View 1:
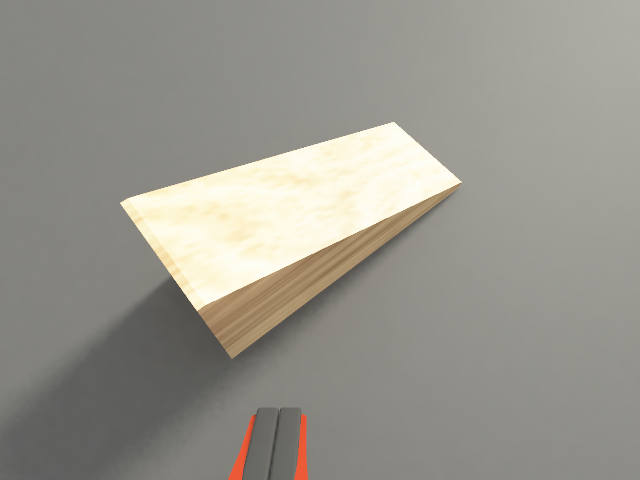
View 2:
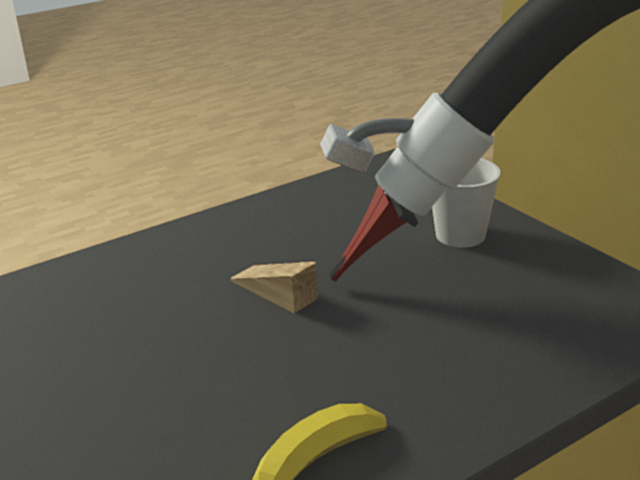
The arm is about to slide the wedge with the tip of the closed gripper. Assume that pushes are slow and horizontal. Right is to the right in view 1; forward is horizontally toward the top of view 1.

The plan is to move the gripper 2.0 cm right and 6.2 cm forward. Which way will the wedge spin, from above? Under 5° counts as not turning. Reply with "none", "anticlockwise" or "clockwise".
anticlockwise

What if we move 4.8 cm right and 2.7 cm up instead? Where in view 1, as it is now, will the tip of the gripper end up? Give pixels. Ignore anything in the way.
[524, 403]

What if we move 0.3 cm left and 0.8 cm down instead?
[269, 423]

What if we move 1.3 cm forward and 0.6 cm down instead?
[283, 368]
